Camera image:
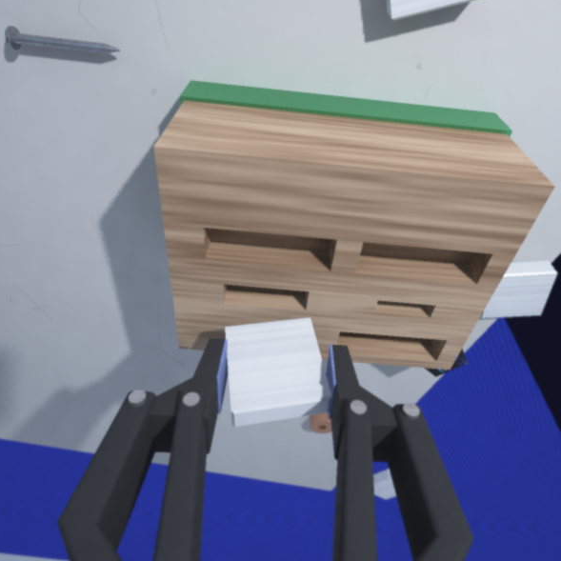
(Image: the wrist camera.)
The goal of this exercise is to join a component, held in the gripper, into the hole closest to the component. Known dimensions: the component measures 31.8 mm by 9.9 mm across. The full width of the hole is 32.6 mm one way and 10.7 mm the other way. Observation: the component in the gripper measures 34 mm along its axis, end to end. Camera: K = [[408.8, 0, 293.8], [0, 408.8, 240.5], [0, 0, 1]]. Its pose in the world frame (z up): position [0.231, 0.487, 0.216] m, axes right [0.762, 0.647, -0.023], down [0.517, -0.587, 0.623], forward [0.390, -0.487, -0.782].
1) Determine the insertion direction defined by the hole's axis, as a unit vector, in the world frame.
[0.00, 0.00, -1.00]
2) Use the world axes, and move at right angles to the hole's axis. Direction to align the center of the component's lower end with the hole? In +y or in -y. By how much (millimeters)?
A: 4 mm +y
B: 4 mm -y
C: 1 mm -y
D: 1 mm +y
A
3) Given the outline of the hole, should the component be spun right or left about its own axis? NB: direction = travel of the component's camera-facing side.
right
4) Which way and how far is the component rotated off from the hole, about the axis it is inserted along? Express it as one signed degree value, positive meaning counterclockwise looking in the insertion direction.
+2°
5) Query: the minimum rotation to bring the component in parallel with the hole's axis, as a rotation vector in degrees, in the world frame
[6, -10, 0]
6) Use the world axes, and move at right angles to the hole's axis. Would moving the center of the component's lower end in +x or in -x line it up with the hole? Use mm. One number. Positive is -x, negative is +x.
5
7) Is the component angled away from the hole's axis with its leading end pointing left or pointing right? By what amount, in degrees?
12° left
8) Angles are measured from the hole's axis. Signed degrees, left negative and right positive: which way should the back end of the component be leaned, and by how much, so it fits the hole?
-12°
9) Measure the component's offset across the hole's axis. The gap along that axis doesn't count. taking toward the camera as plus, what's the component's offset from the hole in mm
-7 mm
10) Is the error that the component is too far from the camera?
Yes
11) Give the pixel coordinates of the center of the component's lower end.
(268, 328)
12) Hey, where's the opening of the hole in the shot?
(265, 297)
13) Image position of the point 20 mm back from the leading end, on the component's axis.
(275, 375)
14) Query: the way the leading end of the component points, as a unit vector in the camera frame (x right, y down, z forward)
[-0.18, -0.64, 0.75]
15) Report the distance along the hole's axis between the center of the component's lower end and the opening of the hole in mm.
10 mm
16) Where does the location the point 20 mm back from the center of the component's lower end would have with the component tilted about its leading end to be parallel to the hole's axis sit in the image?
(263, 375)
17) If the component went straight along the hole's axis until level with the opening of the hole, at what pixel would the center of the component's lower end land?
(269, 309)
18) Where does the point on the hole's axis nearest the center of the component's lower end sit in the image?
(263, 316)
